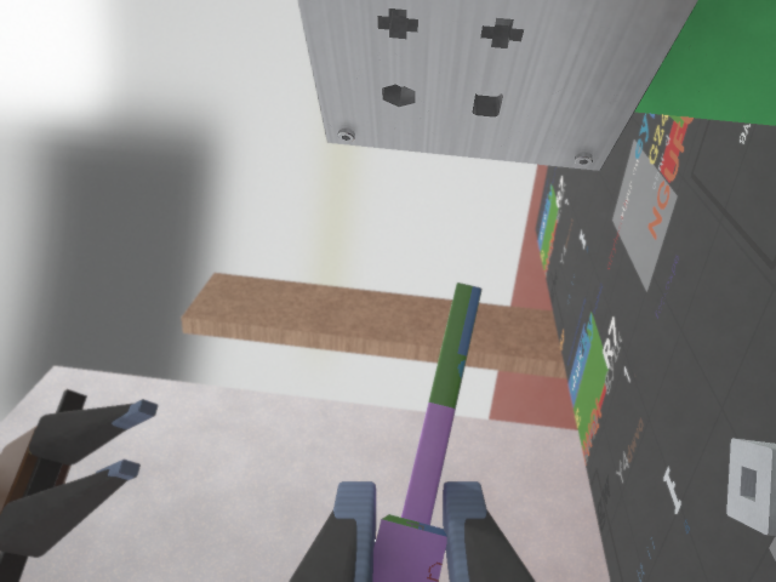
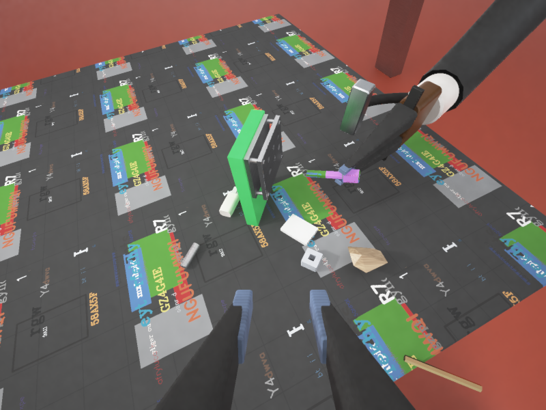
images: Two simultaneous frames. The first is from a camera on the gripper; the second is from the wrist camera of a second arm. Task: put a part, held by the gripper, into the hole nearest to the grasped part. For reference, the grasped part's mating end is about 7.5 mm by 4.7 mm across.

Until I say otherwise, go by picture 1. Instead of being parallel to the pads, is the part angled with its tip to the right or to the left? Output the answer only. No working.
right

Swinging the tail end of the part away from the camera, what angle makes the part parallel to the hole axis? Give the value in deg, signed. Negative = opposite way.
+1

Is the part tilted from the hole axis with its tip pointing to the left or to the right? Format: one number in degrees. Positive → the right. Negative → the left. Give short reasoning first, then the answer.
Tip at x=467, y=292
30 mm back along its center line: x=430, y=456
If it were straight, that would be at x=452, y=460
The difference has a component of 22.5 px to the left
At about 6.02 px/mm, that's 22.5 / 6.02 = 3.7 mm
Its tail end leans asin(3.7 / 30) = 7° that way, so its tip points to the right
Answer: +7

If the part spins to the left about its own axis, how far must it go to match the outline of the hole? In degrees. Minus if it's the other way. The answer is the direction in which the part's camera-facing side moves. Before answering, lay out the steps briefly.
Across its tip, its midline runs from x=455, y=289 to x=480, y=294
Matched to the hole, that would run from x=455, y=289 to x=480, y=294
So it's rolled about 0°
Answer: 0

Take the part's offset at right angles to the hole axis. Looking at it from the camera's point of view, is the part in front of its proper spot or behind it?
front
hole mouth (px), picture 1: x=487, y=104
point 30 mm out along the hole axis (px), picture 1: x=475, y=233
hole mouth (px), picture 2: x=270, y=170
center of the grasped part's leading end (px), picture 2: x=307, y=173
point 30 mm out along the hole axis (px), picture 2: x=294, y=174
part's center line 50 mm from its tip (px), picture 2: x=351, y=175
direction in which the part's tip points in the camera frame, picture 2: [-0.95, -0.09, 0.30]
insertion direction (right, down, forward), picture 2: [-0.96, -0.17, 0.20]
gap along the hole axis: 43.6 mm
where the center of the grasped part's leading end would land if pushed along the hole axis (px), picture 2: x=271, y=168
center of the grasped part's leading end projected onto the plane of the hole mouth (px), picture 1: x=485, y=92
